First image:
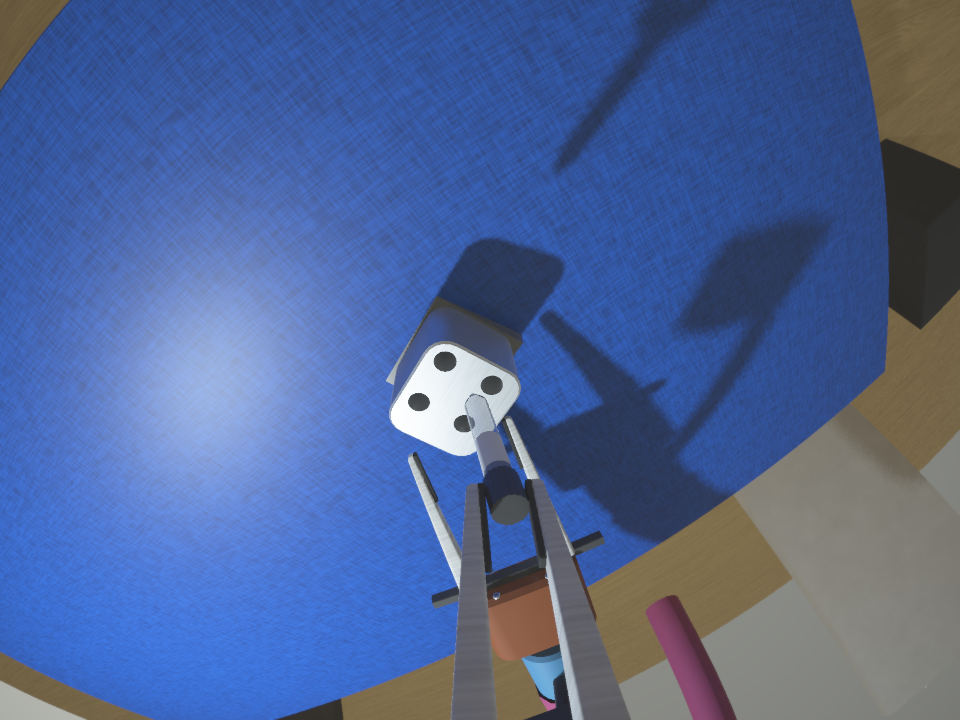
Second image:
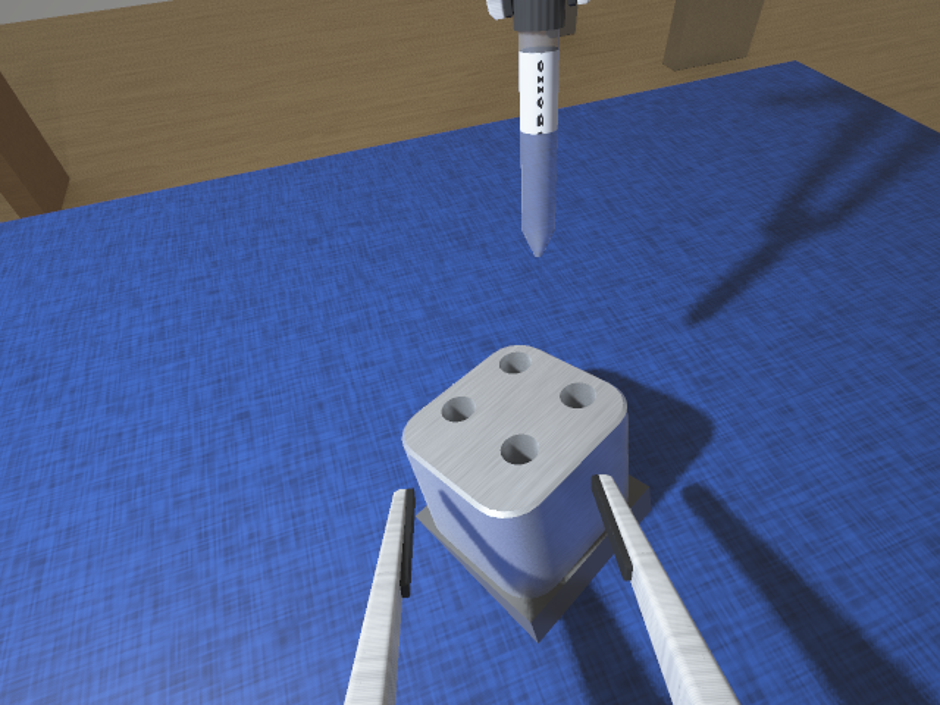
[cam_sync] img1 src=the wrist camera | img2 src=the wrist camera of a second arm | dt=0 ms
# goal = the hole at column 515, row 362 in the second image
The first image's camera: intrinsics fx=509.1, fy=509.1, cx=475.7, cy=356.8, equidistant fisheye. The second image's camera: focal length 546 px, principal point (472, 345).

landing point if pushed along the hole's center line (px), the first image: (469, 352)
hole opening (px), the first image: (445, 361)
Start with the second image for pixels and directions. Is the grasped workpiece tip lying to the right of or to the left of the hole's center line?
right
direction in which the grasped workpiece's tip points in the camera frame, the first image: [-0.15, -0.39, 0.91]
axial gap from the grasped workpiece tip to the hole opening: 39 mm
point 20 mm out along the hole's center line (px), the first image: (445, 382)
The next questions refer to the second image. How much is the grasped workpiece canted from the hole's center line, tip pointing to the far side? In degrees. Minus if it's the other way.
-2
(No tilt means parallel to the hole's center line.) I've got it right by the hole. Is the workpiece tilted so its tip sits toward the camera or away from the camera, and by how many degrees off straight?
Tip toward the camera, 2°
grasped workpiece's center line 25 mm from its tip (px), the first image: (483, 426)
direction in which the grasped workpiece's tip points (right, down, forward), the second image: [0.07, 0.80, 0.59]
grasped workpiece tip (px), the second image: (538, 255)
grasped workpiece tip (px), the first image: (473, 395)
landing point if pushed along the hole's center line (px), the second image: (551, 355)
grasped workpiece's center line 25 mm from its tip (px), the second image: (538, 171)
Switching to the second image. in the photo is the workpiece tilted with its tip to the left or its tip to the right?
left
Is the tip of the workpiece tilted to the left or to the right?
The tip is tilted to the left.
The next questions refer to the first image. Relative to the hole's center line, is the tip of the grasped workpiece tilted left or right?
left
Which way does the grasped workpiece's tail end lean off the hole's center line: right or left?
right
